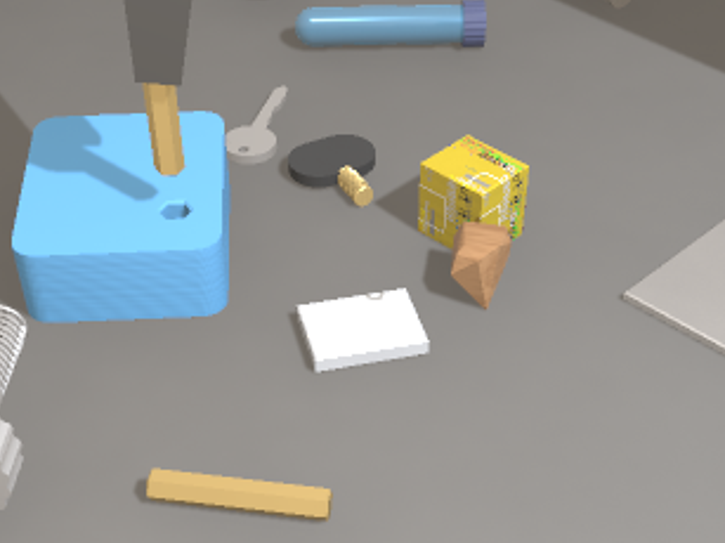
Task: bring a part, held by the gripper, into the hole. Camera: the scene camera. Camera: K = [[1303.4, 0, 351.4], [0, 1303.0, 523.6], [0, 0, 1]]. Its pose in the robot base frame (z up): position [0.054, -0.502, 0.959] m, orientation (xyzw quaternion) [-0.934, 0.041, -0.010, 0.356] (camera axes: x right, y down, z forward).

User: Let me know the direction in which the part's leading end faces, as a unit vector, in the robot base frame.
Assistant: [0.00, 0.00, -1.00]
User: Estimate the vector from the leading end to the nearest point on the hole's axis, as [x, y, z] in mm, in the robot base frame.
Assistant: [0.0, 0.1, 0.0]
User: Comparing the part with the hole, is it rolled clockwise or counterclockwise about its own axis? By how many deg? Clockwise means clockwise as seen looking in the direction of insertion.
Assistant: Hard to tell from this view: probably between 25° clockwise and 7° counterclockwise. A closer look or another angle would help.
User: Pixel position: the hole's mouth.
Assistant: x=175, y=209
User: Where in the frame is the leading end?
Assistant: x=170, y=169
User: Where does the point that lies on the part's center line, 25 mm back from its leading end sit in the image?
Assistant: x=160, y=97
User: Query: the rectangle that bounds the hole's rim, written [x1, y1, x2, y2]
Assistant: [160, 201, 189, 217]
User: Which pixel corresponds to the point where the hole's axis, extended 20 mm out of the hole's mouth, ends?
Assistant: x=168, y=155
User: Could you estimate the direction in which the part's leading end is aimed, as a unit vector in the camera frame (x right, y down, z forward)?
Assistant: [0.01, 0.67, 0.75]
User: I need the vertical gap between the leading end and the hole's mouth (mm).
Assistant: 15.2 mm
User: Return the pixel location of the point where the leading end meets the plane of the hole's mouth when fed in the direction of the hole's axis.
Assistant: x=175, y=209
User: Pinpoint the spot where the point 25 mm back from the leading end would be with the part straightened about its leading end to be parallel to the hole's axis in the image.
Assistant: x=160, y=97
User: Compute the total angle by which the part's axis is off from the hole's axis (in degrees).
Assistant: 0°
